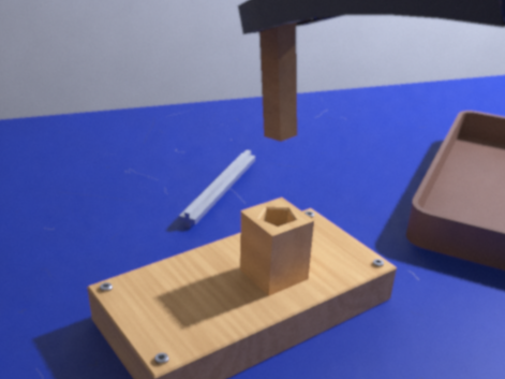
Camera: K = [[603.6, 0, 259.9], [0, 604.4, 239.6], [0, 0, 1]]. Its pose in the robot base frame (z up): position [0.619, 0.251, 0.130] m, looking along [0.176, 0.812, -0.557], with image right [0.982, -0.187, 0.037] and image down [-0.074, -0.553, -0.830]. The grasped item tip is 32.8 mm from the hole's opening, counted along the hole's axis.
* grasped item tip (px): x=280, y=133
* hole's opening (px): x=277, y=215
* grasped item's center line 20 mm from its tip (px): x=279, y=77
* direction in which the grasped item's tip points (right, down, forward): [0.04, 0.79, 0.61]
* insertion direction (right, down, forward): [-0.04, 0.83, 0.56]
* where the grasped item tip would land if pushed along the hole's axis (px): x=275, y=215
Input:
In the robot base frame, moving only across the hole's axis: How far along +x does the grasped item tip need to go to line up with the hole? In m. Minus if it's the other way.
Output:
0.0006
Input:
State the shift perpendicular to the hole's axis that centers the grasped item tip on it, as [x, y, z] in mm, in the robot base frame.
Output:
[0.6, -0.5, 0.0]
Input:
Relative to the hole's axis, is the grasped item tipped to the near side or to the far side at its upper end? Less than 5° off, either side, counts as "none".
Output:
none
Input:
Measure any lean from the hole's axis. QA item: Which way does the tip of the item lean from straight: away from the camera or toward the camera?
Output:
The tip leans 4° away from the camera.
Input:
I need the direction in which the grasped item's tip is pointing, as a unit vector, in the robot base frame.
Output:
[0.09, 0.05, -0.99]
